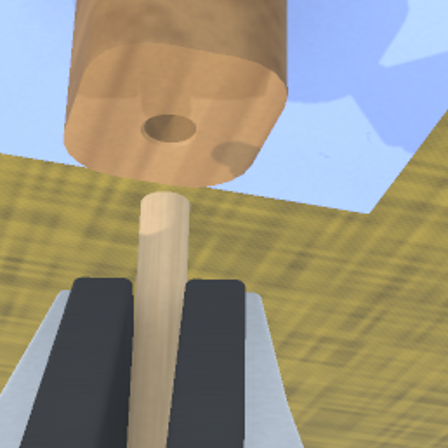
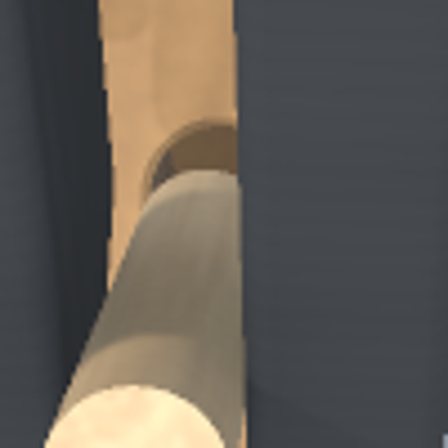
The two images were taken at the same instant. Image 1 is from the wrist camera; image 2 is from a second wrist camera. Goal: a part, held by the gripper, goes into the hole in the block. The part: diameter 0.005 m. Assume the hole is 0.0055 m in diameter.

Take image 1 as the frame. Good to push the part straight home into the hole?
Yes. It's lined up and straight, so guide it straight in.
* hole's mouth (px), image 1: (170, 131)
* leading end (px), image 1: (165, 204)
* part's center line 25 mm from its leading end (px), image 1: (154, 434)
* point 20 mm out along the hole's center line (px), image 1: (162, 300)
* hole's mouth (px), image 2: (221, 198)
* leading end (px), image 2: (206, 239)
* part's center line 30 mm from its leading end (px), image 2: (151, 423)
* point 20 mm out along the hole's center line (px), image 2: (193, 296)
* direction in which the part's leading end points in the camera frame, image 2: [0.01, -0.25, 0.97]
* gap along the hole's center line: 9.0 mm
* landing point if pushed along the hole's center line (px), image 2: (218, 198)
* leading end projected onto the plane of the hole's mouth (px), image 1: (168, 131)
